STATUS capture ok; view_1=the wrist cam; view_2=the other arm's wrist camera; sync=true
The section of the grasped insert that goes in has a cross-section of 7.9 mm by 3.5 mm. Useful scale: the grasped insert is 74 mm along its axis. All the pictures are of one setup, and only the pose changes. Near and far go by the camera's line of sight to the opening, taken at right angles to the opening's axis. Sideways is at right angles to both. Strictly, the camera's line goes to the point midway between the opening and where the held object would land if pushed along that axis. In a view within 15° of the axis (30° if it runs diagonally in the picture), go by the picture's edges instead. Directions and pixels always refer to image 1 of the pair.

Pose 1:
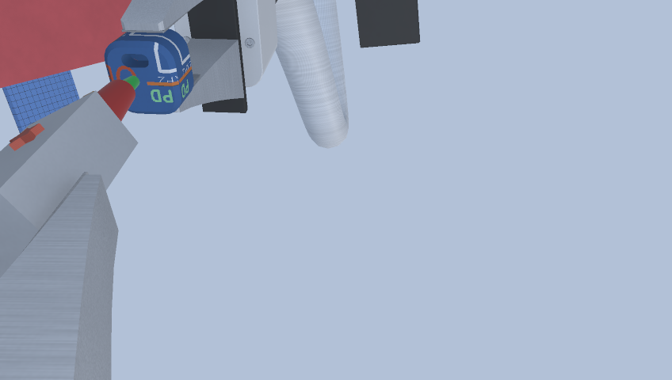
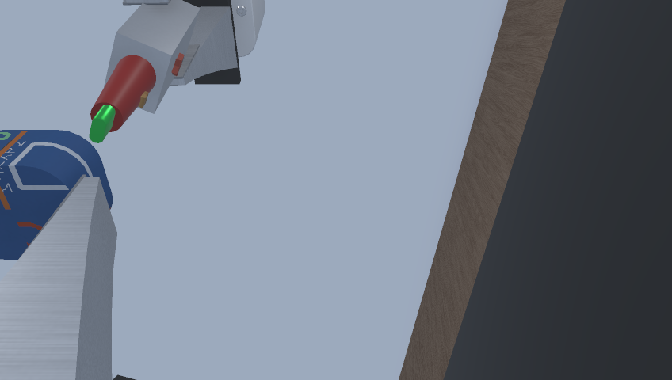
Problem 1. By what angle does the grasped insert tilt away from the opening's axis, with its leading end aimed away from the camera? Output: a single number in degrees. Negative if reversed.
+2

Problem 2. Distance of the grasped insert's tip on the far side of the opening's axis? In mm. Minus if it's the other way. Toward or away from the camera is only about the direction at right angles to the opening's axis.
-1.7

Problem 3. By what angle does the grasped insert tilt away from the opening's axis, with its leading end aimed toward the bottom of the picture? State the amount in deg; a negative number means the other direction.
-2
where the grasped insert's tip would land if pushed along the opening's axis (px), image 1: (146, 66)
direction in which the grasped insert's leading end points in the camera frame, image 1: [0.01, -0.57, 0.82]

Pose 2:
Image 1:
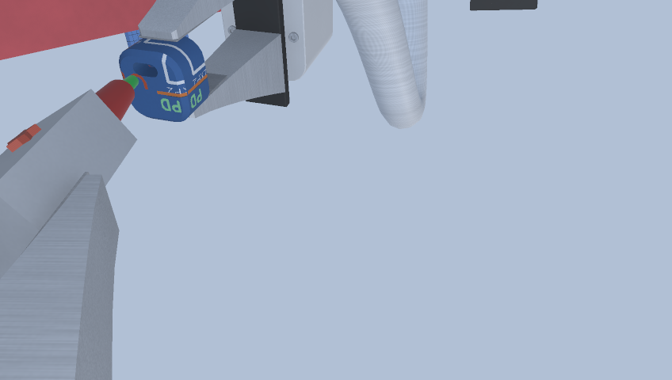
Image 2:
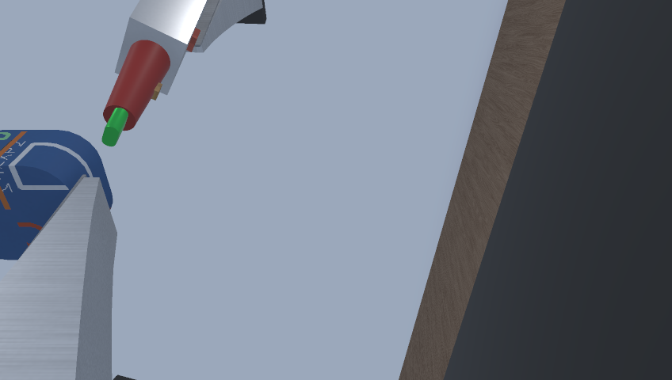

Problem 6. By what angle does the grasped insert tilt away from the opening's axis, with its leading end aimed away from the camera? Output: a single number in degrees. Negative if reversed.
+15

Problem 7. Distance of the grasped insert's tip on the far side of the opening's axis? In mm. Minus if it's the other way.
-3.4
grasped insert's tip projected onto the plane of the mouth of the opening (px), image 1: (151, 65)
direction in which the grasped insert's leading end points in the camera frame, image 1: [0.01, -0.57, 0.82]
